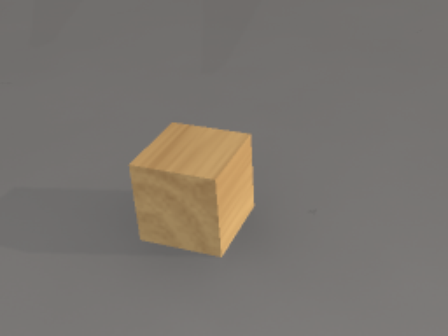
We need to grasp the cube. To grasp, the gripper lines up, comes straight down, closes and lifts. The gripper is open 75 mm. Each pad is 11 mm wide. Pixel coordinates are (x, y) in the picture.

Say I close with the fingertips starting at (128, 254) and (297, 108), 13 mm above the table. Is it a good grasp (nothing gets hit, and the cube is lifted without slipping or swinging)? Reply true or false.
true
